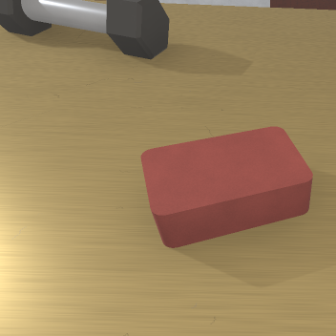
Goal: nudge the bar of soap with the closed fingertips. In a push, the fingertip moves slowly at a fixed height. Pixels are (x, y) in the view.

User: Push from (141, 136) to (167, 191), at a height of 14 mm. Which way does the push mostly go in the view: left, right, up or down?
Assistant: down

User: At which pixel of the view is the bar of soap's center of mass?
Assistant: (227, 182)

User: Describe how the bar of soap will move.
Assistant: It slides, and turns counterclockwise by about 30° (seen from above).
